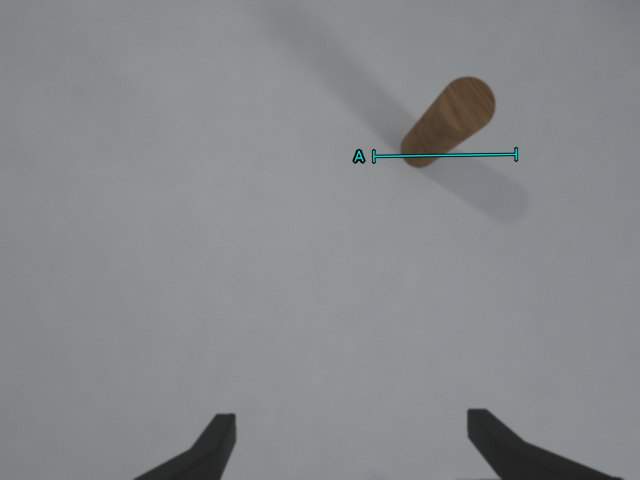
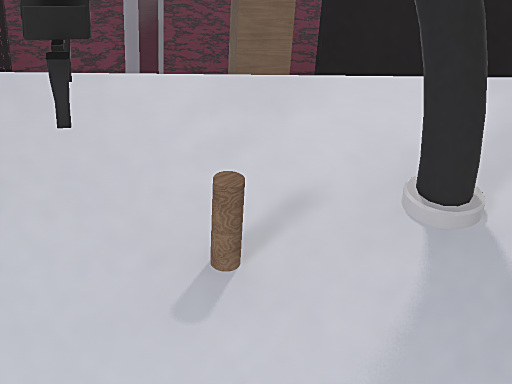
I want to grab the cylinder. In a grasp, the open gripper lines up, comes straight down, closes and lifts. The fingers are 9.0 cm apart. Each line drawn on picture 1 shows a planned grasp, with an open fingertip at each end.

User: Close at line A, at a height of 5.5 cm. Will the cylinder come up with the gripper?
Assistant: No.
